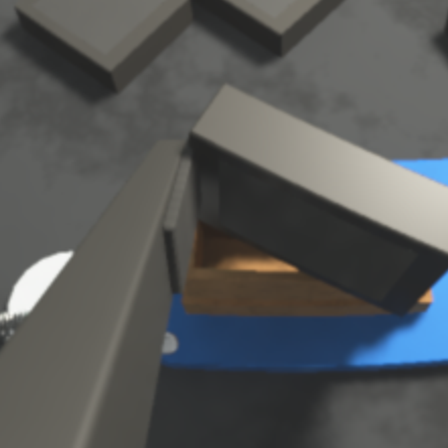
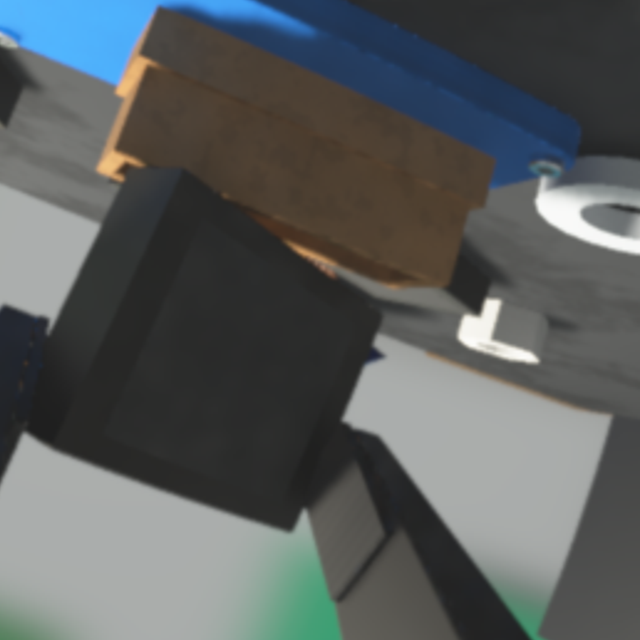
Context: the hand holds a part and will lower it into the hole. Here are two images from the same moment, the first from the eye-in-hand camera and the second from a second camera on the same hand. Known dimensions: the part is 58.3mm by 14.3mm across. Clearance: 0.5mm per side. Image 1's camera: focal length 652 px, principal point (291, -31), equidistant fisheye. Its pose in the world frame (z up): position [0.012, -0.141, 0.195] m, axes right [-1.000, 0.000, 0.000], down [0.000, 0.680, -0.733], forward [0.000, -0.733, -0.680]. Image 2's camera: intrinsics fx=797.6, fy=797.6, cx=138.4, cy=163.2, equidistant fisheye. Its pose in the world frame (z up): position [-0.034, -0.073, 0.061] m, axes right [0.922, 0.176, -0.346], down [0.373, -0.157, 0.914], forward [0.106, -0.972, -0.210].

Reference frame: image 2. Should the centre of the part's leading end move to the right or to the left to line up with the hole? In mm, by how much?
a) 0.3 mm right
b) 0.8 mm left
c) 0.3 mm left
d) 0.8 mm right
b

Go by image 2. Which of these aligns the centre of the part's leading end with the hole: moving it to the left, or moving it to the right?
Left

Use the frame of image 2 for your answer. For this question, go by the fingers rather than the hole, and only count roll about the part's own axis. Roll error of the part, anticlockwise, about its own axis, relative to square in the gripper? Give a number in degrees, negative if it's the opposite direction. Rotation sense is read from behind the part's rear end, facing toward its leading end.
-26.6

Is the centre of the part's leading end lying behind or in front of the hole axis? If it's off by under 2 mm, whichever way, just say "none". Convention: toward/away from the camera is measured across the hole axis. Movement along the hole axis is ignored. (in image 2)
In front

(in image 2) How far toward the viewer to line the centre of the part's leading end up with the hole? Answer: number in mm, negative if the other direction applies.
-2.6

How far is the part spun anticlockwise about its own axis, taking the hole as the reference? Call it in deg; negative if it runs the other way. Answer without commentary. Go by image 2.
-26.5

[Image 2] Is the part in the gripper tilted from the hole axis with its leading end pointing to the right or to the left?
Right

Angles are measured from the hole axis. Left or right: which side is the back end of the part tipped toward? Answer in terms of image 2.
Left

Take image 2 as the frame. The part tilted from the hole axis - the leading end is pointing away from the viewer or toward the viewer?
Away

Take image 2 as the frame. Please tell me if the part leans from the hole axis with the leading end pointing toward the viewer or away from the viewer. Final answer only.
Away
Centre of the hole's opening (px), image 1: (308, 243)
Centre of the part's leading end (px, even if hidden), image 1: (308, 247)
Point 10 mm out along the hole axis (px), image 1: (309, 227)
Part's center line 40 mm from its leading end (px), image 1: (331, 181)
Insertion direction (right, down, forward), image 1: [0.00, 0.73, 0.68]
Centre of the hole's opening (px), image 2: (271, 229)
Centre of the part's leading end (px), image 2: (270, 246)
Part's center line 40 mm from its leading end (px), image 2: (177, 455)
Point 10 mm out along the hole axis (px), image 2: (253, 281)
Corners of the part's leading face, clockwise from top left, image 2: (135, 165), (184, 167), (381, 313), (331, 303)
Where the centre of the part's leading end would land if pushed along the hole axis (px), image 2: (276, 228)
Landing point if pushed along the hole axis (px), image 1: (308, 252)
